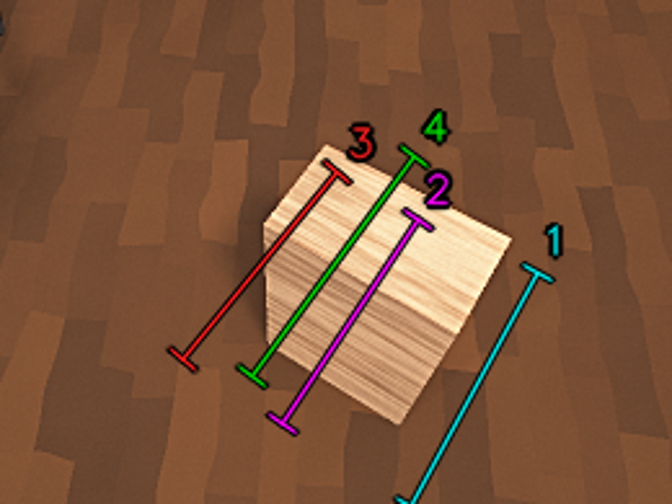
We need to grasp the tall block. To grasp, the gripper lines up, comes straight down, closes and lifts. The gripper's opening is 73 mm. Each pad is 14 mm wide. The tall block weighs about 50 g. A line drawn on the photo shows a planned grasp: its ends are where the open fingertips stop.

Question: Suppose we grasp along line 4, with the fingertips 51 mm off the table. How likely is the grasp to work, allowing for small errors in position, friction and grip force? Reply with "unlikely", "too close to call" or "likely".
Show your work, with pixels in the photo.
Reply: Open fingertips: (252, 376) and (414, 156)
Way in: clear.
The fingers overlap it by 20 mm from their tips.
Width at the pads: 25 mm
Once gripped, the pads press on it head-on.
Weight: about 50 g
Center of mass: (366, 301), 9 mm horizontally from the middle of where it's gripped
The pads can hold that.
Answer: likely
